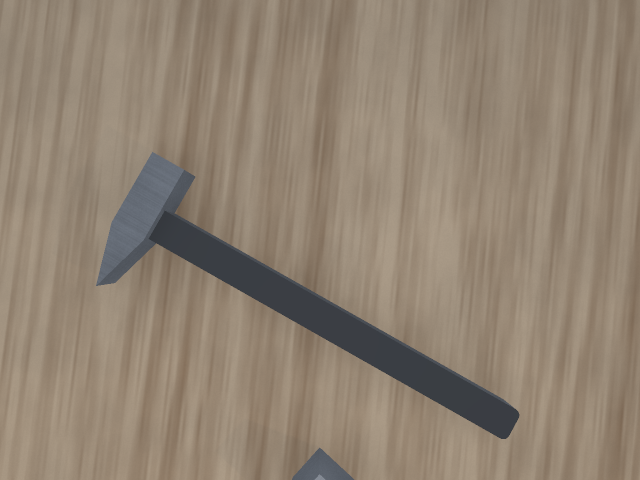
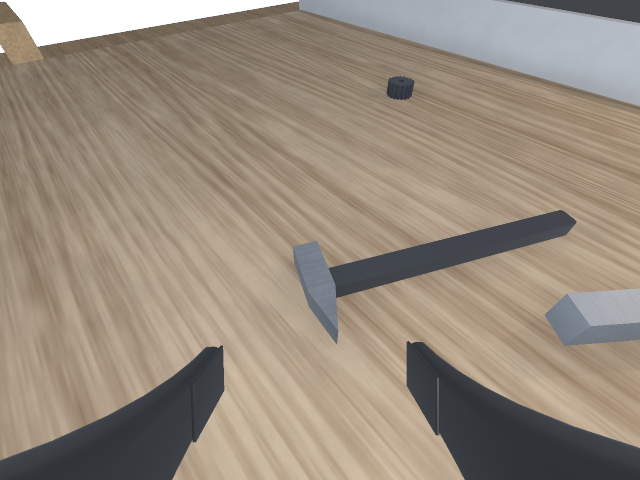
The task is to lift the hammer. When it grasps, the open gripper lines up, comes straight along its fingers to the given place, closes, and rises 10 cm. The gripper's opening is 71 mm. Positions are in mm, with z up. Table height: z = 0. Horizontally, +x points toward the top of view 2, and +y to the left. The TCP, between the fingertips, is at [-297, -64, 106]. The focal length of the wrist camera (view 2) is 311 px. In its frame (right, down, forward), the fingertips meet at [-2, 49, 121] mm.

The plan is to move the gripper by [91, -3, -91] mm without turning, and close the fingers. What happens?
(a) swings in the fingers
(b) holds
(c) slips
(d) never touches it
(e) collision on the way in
b
